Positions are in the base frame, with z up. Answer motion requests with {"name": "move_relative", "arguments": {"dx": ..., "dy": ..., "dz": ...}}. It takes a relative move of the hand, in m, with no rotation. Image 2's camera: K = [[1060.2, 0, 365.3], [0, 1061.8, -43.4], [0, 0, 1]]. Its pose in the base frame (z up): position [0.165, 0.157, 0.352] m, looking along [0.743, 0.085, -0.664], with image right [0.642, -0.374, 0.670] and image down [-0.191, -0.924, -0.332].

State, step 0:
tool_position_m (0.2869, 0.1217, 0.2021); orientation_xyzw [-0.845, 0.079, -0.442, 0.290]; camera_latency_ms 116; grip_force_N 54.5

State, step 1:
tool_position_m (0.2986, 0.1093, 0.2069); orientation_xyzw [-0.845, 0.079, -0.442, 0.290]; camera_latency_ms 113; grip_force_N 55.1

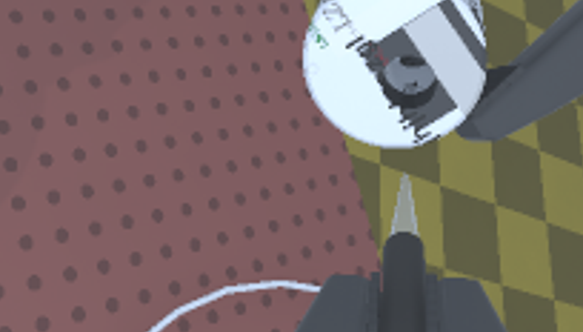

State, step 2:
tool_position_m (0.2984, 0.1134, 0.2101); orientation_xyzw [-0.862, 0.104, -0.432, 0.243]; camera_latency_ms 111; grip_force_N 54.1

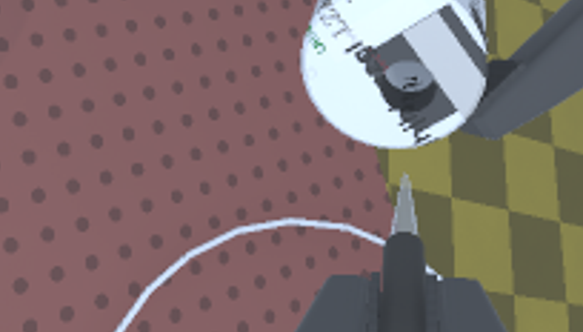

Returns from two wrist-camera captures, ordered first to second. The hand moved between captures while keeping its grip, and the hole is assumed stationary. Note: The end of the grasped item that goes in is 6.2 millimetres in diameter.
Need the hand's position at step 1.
(0.2986, 0.1093, 0.2069)
